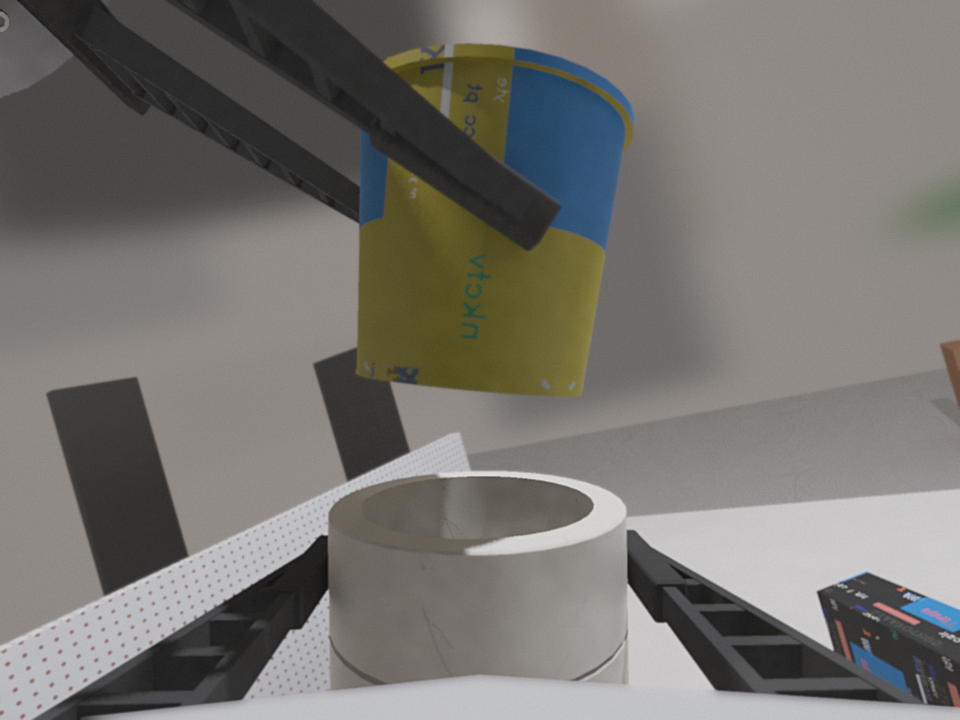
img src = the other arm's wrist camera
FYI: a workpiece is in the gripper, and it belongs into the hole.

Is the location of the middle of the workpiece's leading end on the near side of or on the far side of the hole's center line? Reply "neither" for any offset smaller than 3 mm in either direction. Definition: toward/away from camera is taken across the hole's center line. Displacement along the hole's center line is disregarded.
Near side

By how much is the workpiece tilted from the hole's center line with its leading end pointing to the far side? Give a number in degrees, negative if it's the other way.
1

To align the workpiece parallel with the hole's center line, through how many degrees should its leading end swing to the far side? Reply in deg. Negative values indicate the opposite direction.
-1

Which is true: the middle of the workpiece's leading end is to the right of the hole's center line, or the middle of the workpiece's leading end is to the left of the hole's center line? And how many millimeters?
1.3 mm left

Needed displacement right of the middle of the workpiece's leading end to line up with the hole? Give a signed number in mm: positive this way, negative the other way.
1.3

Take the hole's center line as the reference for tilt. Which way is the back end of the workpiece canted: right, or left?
It's canted right.

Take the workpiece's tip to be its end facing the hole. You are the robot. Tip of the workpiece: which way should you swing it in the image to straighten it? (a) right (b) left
a
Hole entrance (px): (477, 500)
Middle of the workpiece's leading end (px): (469, 383)
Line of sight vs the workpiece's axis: 87 degrees
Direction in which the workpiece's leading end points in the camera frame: [-0.09, 1.00, 0.01]
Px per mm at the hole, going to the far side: 1.2

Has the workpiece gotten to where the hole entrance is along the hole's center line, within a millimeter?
No
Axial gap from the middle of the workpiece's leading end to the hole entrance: 25.6 mm
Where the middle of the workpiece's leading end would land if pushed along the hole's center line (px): (471, 506)
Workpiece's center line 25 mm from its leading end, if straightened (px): (467, 263)
